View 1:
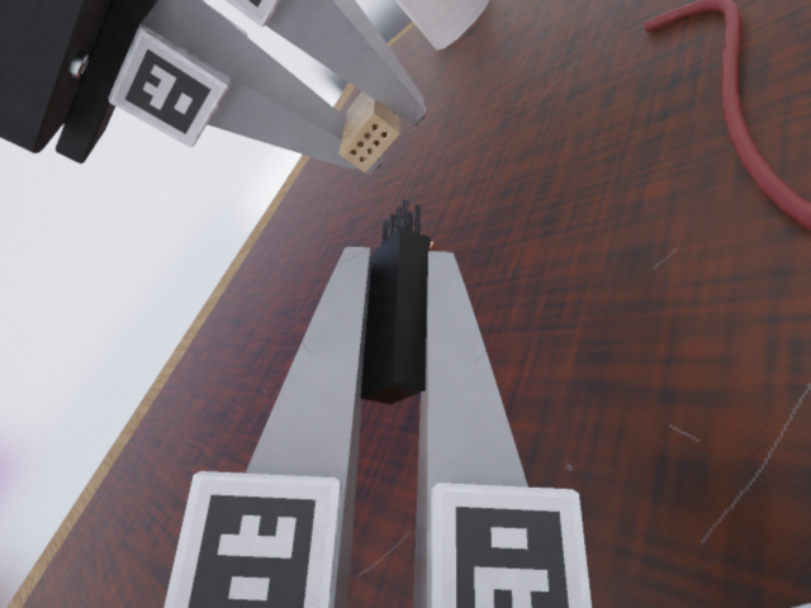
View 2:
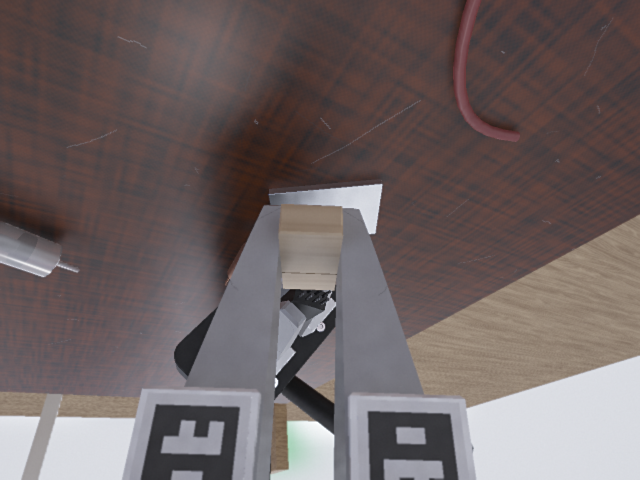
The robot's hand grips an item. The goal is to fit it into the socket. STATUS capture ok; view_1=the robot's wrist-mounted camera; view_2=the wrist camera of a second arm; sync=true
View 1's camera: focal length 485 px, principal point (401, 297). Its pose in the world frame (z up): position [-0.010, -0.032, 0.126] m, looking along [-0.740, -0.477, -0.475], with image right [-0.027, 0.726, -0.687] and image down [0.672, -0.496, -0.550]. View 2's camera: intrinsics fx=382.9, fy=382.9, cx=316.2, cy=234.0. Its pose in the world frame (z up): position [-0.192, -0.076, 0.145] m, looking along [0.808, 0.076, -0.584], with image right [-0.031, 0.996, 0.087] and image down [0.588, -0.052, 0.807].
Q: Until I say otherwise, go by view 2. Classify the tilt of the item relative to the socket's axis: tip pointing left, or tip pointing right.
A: right
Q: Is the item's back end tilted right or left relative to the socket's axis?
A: left
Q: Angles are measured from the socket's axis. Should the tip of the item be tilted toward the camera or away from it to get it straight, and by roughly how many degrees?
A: Away from the camera, 10°
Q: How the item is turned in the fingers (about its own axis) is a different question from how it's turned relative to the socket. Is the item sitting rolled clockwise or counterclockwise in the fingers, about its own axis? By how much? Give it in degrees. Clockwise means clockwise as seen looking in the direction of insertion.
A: clockwise, 28°
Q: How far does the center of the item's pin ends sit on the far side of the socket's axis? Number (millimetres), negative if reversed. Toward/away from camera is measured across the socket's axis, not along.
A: 7
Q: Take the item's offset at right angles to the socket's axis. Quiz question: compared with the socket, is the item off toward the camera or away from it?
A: Away from it
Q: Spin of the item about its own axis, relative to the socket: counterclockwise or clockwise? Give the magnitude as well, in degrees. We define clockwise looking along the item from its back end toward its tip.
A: counterclockwise, 10°
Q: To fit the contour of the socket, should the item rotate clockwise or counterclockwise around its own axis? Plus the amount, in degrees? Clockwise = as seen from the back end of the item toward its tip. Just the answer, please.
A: clockwise, 10°
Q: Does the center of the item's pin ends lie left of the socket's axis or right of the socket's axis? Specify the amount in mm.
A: right, 3 mm
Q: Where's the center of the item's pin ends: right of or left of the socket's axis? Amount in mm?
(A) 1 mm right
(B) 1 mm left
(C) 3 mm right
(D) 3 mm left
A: C
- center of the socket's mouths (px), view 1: (368, 144)
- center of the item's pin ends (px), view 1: (401, 214)
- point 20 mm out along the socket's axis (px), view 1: (363, 193)
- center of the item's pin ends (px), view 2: (317, 291)
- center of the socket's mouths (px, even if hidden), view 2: (309, 276)
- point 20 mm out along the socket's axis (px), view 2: (307, 308)
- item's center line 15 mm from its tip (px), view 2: (303, 301)
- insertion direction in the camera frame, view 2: [0.03, -0.56, -0.83]
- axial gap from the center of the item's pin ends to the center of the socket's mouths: 23 mm
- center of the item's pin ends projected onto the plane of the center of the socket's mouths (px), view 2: (320, 252)
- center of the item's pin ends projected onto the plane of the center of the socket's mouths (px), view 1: (401, 154)
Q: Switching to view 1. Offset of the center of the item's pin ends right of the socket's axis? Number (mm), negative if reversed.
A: 7
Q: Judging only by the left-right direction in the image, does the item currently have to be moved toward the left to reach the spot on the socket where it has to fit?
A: Yes
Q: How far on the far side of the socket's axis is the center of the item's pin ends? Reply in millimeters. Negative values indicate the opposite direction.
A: 2
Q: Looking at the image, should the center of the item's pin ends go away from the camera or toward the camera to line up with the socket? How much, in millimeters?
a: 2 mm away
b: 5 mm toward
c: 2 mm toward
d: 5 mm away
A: c
